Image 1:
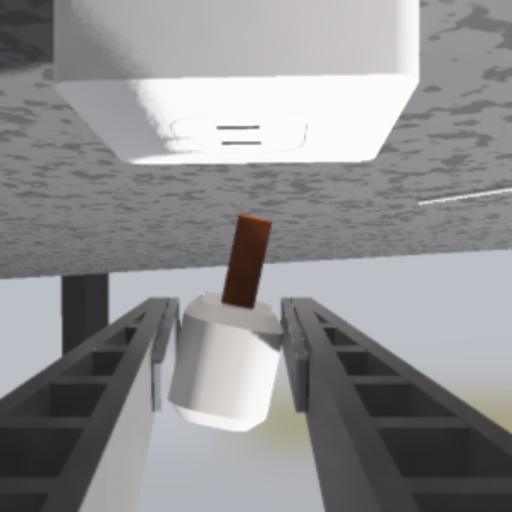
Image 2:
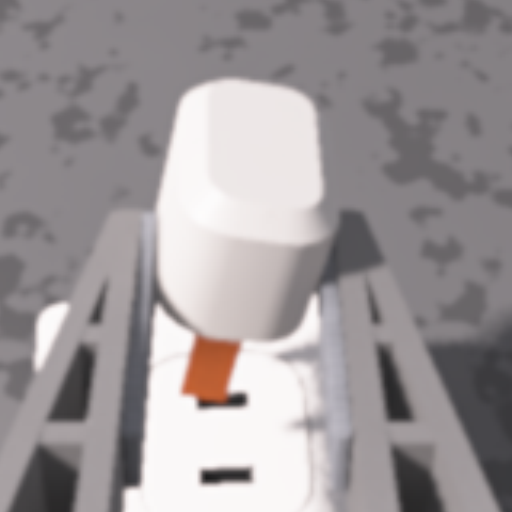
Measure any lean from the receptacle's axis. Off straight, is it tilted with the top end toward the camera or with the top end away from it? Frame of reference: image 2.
Top away
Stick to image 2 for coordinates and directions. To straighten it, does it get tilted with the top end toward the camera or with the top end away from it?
Top toward
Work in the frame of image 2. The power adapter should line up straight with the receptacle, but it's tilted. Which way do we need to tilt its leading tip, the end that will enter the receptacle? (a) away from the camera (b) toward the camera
a
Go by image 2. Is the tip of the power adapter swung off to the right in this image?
No.
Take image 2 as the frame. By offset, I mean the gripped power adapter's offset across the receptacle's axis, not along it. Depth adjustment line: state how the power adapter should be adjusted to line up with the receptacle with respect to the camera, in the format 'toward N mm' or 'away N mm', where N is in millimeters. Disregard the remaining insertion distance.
toward 3.3 mm
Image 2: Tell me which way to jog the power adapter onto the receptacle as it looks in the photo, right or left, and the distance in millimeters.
Right, 2.8 millimeters
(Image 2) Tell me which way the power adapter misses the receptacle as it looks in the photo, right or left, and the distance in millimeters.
Left, 2.8 millimeters
